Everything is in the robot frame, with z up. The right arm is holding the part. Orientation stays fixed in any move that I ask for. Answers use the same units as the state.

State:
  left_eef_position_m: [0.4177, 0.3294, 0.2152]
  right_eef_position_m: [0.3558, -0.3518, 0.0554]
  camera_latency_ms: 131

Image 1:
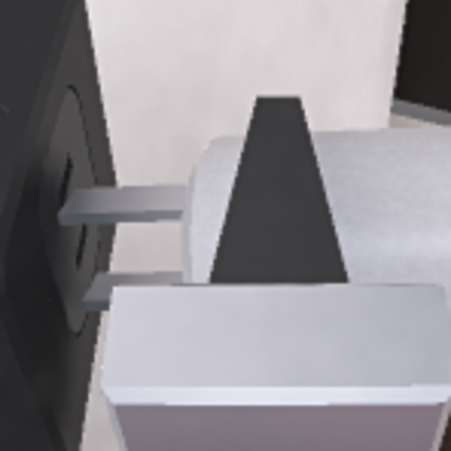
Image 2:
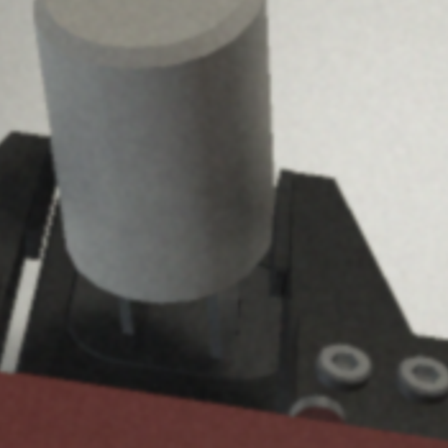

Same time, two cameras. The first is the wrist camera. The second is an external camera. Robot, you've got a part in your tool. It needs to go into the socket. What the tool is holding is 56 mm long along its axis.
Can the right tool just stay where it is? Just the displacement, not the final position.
[0.0000, 0.0000, 0.0000]
